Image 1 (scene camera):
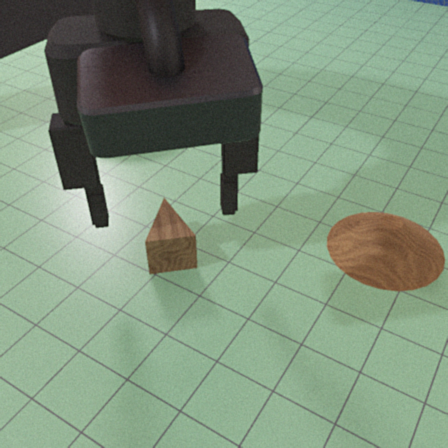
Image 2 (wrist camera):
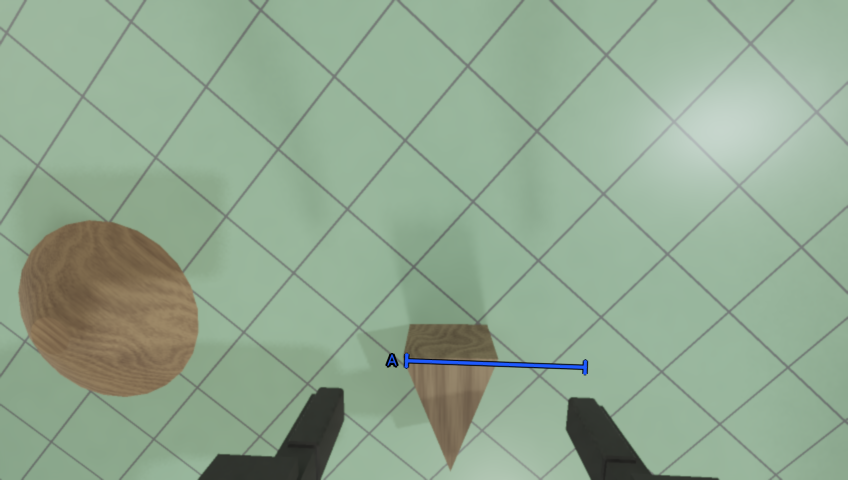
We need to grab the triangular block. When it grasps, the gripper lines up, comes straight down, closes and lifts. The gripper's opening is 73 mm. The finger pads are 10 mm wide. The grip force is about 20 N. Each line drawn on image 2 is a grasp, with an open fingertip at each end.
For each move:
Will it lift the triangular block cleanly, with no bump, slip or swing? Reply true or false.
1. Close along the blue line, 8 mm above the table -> true
